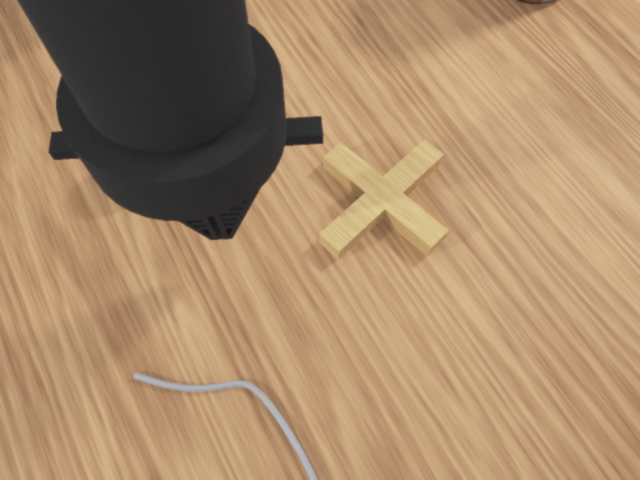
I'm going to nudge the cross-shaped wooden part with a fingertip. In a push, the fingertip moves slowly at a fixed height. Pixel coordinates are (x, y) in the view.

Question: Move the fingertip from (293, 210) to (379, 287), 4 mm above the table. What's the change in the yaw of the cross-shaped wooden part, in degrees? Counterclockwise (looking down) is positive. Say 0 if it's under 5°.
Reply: 45
